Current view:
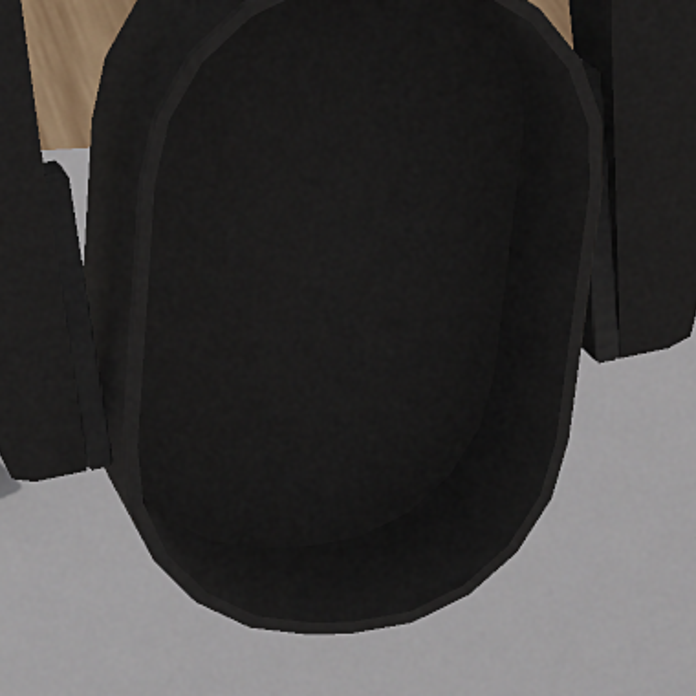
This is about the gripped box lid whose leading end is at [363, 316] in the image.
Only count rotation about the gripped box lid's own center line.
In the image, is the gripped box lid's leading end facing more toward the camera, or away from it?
toward
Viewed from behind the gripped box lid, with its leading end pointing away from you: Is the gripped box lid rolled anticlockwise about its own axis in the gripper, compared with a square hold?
yes
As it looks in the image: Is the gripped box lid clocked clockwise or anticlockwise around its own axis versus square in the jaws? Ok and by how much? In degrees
clockwise, 12°
